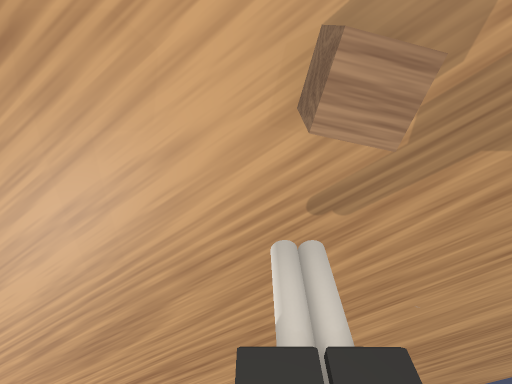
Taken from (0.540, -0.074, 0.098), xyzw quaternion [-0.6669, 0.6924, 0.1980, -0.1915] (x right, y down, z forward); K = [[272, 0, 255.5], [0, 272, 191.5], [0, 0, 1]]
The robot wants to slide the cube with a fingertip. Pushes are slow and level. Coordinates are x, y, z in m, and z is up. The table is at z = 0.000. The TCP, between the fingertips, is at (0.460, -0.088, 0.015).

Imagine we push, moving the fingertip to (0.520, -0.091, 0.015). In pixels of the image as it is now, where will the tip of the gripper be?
(314, 97)

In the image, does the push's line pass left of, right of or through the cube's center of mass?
Left of it

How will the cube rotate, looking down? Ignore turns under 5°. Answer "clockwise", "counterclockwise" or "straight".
clockwise

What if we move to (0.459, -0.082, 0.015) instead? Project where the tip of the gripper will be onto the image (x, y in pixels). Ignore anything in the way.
(282, 250)

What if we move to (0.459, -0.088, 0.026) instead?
(300, 269)

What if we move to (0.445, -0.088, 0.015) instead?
(295, 273)

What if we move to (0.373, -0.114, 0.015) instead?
(335, 357)
